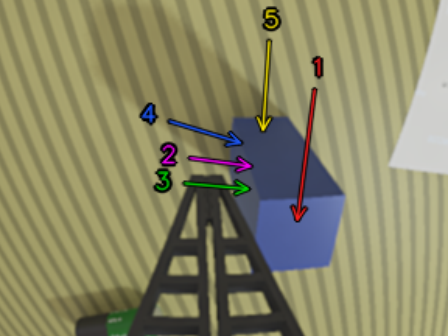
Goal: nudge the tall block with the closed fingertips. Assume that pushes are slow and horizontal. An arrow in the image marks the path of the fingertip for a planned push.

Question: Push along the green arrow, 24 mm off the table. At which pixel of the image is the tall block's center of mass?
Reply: (274, 181)

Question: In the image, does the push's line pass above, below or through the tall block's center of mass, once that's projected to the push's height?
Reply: Below it

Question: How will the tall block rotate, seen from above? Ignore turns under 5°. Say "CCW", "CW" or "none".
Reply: CCW
